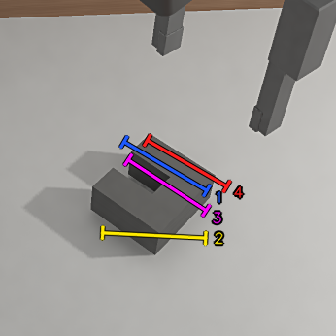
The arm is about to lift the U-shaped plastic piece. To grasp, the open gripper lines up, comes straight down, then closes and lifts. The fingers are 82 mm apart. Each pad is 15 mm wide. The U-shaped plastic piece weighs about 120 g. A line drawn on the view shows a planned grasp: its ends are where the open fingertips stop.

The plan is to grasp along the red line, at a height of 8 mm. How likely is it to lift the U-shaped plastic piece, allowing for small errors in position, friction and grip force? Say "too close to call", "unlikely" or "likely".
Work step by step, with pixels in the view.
Open fingertips: (147, 140) and (226, 186)
Way in: clear.
Between the pads: nothing. They close 3 mm to the side of it.
Answer: unlikely
